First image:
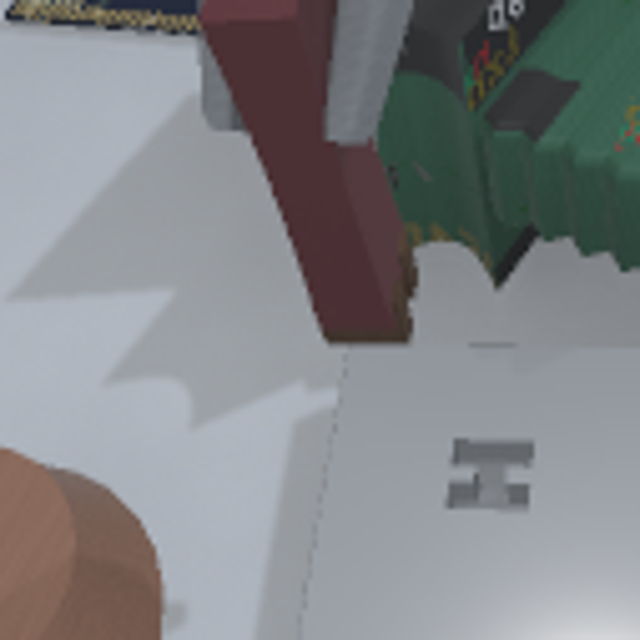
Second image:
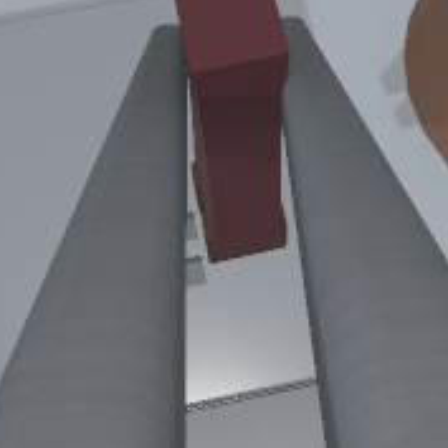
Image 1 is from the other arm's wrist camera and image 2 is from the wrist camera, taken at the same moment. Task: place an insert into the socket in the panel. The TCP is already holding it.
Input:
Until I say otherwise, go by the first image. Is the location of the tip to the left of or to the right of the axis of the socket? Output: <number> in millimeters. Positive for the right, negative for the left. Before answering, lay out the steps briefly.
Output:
Tip at [374, 311], socket at [490, 474]
Gap along the axis ≈ 31.6 mm
Pushed straight in, it lands at [413, 452]
Its miss has a component of 69.4 px to the left
Scale that way ≈ 7.3 px/mm
Offset = 69.4 / 7.3 = 9.5 mm
Answer: -9.5
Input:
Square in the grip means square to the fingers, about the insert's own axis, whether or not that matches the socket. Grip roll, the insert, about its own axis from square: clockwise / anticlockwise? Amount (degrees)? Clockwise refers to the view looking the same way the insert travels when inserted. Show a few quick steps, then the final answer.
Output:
Across its tip, its midline runs from [335, 311] to [413, 311]
Square in the fingers, that would run from [336, 306] to [412, 316]
So it's rolled about 9° anticlockwise
Answer: Anticlockwise, 9°
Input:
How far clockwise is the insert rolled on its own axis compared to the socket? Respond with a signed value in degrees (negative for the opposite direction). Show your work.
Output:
Across its tip, its midline runs from [335, 311] to [413, 311]
Matched to the socket, that would run from [335, 310] to [413, 311]
So it's rolled about 1° anticlockwise
Answer: -1
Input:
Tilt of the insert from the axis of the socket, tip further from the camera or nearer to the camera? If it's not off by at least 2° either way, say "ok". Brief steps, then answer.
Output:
If it were straight, the insert would be seen about 40° from end-on
It's seen about 33° from end-on
Its back end leans 40 - 33 = 7° nearer to the camera, so its tip points further from the camera
Answer: Further
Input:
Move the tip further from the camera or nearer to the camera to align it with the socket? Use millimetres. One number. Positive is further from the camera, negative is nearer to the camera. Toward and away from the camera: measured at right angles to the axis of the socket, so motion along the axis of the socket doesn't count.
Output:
-6.6
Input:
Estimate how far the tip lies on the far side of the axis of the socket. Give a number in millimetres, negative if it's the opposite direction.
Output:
6.6
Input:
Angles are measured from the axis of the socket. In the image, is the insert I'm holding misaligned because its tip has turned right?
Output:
Yes
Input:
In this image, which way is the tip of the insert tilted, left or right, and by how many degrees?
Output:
Right, 2 degrees
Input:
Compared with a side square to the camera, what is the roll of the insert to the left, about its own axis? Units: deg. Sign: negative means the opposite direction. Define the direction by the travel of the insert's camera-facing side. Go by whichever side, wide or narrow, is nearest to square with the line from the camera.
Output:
23
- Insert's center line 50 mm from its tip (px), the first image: [283, 41]
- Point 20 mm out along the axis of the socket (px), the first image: [472, 389]
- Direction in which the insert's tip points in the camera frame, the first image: [0.00, 0.45, 0.89]
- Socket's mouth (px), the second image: [164, 253]
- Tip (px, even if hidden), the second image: [239, 218]
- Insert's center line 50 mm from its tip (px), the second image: [228, 50]
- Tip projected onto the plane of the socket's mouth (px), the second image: [238, 261]
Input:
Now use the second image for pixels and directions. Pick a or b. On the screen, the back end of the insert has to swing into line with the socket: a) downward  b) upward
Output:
a
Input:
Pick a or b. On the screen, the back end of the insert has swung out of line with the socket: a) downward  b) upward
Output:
b
